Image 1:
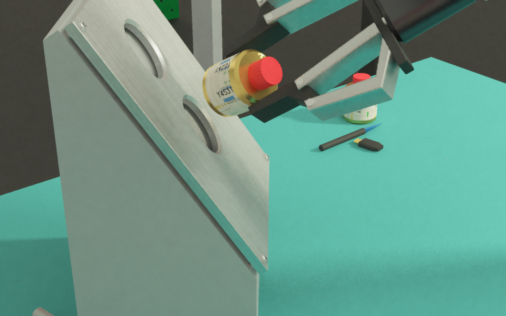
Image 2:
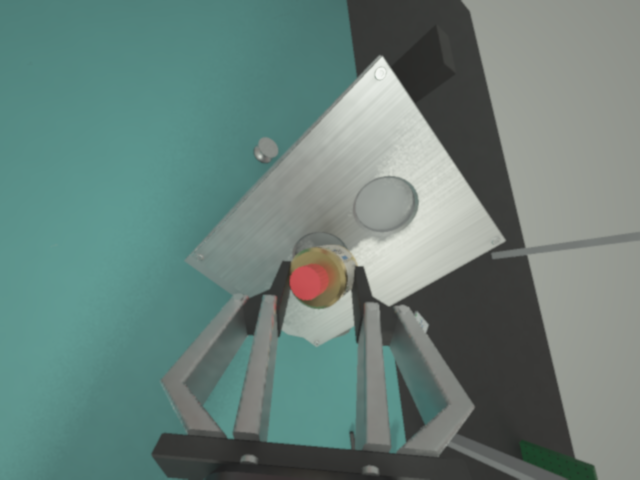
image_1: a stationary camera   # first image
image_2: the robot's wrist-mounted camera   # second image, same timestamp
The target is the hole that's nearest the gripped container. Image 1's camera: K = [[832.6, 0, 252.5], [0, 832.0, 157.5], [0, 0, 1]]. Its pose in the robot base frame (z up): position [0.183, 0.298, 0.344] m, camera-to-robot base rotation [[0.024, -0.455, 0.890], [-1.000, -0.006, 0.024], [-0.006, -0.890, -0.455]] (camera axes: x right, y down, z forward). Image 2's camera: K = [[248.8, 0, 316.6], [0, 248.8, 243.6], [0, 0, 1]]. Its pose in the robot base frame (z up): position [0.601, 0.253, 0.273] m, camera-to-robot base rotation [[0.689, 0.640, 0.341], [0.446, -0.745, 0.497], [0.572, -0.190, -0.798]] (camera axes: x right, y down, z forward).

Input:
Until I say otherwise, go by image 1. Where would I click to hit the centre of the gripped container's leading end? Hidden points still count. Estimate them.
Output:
[222, 91]
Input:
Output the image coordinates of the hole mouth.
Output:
[202, 124]
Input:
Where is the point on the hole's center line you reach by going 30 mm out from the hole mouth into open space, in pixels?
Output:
[240, 101]
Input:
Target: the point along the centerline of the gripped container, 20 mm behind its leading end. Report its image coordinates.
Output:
[242, 82]
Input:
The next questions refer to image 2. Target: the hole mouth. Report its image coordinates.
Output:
[320, 256]
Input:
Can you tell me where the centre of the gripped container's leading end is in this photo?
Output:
[334, 269]
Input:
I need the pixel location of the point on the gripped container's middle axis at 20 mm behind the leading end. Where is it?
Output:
[323, 274]
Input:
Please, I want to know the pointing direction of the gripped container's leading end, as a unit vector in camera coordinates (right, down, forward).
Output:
[0.38, -0.05, 0.92]
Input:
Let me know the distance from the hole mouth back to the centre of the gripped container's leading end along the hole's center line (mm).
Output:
22.8
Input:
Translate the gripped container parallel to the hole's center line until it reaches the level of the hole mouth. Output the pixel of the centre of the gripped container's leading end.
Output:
[334, 252]
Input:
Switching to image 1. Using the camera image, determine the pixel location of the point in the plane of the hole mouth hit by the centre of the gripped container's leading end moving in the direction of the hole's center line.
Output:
[193, 109]
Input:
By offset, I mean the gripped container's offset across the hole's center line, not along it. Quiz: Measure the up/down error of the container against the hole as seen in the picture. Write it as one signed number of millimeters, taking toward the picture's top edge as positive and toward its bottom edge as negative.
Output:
+11.6 mm
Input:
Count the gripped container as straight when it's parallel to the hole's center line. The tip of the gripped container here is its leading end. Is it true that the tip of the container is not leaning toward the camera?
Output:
Yes
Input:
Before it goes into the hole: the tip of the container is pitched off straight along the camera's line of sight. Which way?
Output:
Away from the lens
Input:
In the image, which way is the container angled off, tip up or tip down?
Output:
Tip up
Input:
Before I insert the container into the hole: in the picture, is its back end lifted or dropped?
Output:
Dropped
